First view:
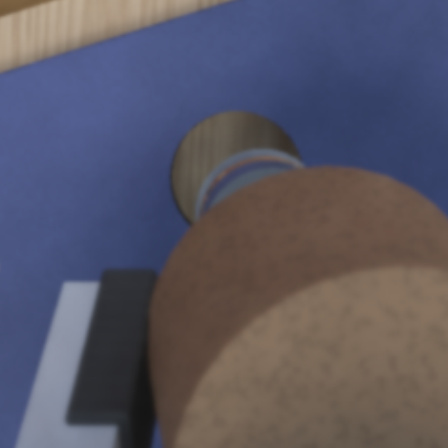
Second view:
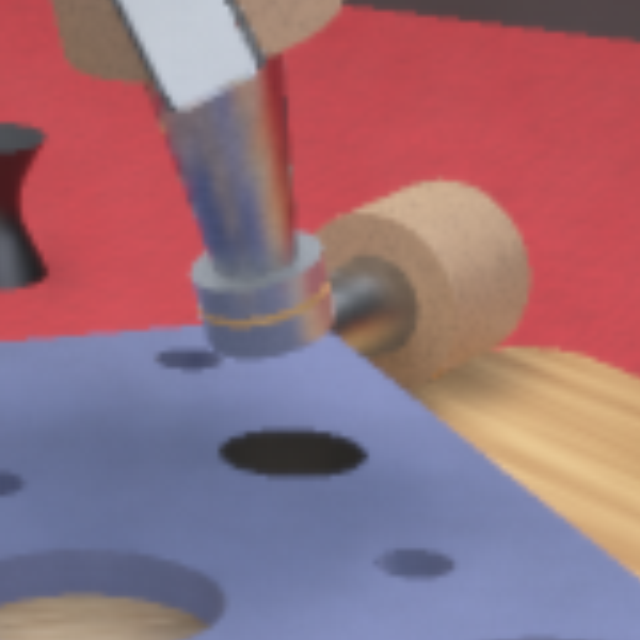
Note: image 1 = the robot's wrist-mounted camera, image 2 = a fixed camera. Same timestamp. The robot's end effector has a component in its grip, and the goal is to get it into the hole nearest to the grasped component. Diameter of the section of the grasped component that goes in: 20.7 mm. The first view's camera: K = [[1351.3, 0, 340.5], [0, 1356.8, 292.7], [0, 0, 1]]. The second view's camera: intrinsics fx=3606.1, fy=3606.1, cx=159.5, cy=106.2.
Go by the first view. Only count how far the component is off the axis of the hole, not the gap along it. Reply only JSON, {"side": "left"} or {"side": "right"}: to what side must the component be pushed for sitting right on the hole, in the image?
{"side": "left"}
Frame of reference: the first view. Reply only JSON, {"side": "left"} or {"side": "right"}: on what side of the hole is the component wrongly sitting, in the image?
{"side": "right"}
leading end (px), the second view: [271, 329]
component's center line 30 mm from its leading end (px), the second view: [232, 156]
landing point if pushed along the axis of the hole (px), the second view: [268, 460]
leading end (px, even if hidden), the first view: [259, 210]
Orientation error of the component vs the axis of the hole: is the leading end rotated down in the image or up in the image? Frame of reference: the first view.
up
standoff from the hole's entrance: 0.0217 m
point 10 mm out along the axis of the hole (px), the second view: [294, 393]
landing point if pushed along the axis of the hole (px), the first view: [258, 201]
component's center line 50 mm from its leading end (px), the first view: [315, 325]
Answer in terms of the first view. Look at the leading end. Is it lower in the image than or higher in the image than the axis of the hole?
lower
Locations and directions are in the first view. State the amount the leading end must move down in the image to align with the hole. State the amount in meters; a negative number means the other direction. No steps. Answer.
-0.0041
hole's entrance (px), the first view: [237, 178]
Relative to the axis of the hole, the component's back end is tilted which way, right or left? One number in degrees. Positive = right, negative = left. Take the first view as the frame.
7.9
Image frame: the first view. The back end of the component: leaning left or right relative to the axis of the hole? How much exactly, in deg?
right, 7.9°
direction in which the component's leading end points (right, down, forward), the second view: [0.21, 0.91, 0.37]
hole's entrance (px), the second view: [292, 453]
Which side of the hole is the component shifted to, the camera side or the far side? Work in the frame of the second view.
The camera side, 4.0 mm.
